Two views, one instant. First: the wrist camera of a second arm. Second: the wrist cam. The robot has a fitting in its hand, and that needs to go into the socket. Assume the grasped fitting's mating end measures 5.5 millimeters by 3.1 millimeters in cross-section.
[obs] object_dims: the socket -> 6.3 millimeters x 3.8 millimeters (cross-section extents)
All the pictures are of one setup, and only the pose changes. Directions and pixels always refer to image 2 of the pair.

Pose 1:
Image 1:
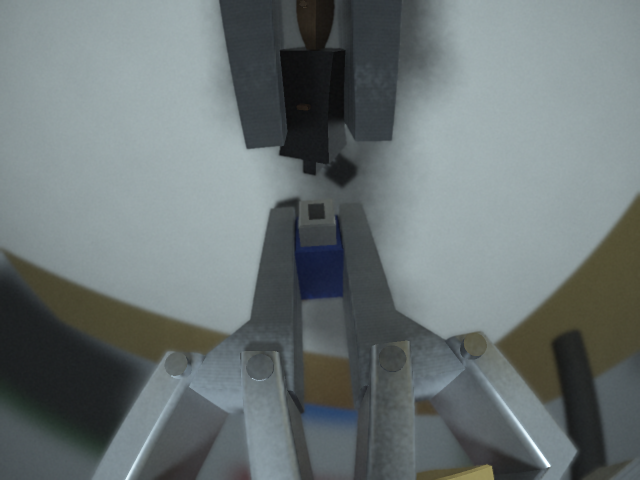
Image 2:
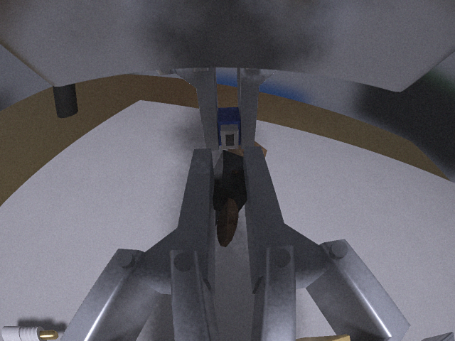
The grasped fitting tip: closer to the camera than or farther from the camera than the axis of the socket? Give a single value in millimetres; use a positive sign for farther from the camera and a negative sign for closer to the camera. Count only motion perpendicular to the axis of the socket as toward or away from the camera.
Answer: 3

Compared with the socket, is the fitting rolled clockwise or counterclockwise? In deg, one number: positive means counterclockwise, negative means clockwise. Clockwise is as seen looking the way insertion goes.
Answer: -24

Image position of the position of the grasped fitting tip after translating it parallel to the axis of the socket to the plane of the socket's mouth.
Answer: (229, 146)

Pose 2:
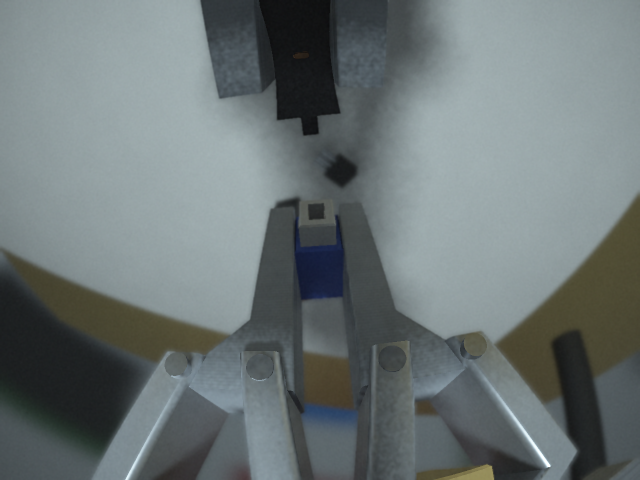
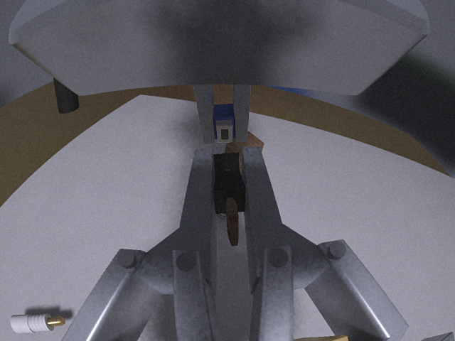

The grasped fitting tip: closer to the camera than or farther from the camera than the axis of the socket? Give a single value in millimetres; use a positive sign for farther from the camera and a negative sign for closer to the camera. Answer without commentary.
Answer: 0

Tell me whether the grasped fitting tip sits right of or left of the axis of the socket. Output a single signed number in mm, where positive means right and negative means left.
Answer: 0

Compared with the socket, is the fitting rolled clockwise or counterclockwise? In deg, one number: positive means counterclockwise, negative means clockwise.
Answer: 0

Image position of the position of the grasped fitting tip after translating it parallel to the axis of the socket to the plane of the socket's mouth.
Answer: (224, 134)

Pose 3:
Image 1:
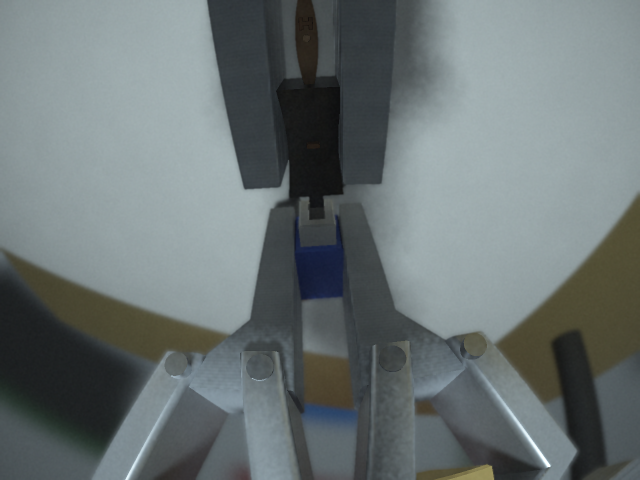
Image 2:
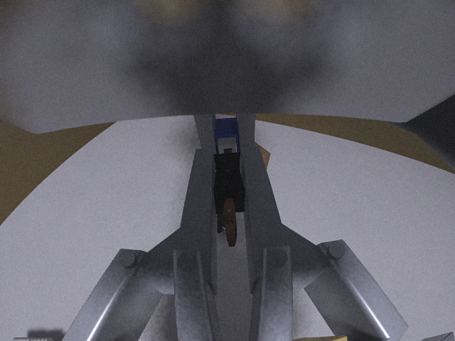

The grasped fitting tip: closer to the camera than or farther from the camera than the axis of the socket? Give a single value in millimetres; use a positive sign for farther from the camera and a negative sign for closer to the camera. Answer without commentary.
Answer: 0

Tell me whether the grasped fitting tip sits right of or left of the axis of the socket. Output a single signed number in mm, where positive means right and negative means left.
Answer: 0

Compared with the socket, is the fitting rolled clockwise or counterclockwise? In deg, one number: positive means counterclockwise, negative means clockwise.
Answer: 0

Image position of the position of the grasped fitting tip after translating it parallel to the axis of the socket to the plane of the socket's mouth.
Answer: (227, 153)
